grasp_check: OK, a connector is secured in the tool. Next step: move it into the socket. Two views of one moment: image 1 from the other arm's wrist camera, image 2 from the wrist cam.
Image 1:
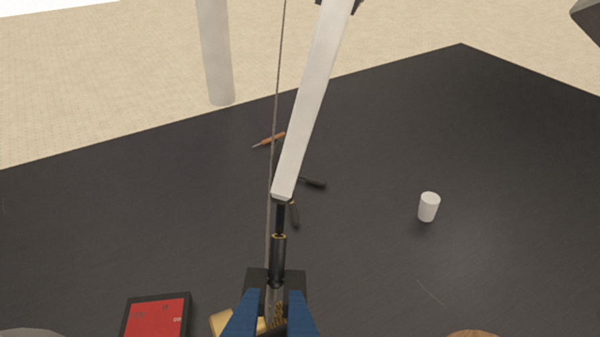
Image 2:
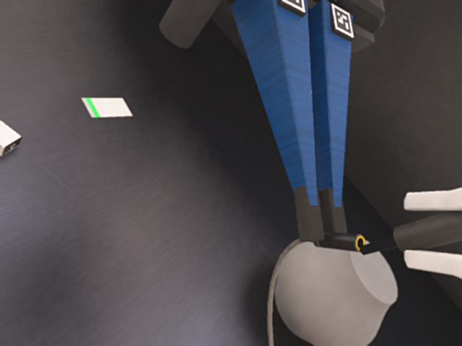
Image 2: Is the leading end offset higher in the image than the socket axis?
no

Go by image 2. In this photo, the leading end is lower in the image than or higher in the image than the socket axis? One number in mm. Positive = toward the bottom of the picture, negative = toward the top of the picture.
3

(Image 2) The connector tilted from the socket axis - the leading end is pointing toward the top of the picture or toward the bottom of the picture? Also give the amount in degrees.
down, 18°

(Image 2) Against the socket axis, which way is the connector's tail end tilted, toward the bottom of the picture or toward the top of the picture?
up

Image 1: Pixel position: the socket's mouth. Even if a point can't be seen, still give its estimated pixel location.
(278, 235)

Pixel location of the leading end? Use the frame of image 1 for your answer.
(279, 232)

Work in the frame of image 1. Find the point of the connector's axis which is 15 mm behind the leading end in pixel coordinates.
(281, 204)

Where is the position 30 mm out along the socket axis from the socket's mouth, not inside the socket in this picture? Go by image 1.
(284, 169)

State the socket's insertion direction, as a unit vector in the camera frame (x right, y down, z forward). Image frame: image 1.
[-0.08, 0.99, 0.14]

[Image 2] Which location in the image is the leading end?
(361, 250)

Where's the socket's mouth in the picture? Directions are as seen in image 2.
(360, 243)

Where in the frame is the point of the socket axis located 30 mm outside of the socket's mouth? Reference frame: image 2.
(436, 250)

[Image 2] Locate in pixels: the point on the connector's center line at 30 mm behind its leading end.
(433, 231)

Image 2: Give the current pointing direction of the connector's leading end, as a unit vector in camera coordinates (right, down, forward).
[-0.57, 0.38, 0.73]

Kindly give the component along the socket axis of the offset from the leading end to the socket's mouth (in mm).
1 mm

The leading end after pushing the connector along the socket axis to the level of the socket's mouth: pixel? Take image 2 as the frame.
(360, 250)

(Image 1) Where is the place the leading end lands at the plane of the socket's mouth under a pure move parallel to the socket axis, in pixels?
(279, 233)
